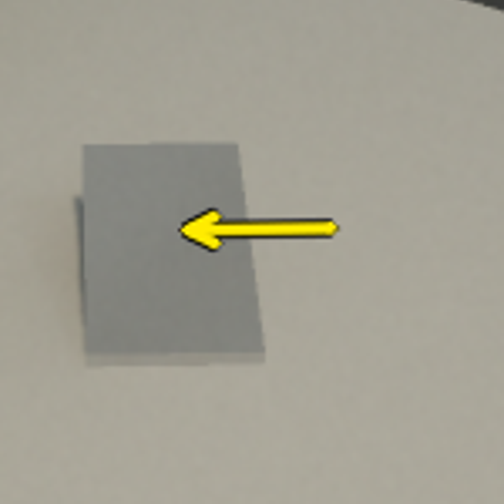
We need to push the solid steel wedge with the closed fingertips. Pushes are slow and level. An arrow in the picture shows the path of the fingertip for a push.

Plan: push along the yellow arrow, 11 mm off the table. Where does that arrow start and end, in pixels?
From [330, 228] to [187, 230]

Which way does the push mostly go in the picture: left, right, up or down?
left

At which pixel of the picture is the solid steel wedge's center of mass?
[164, 243]

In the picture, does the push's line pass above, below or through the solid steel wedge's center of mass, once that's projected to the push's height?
Through it

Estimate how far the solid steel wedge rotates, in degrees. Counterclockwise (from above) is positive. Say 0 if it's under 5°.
0
